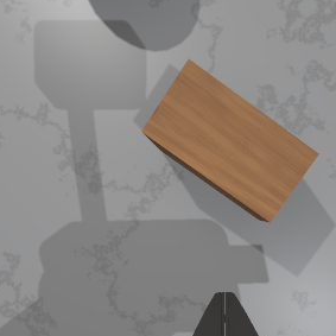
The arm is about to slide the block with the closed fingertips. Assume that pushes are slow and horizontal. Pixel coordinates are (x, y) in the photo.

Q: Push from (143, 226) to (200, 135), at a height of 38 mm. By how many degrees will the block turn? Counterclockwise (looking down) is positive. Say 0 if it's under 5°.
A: -21
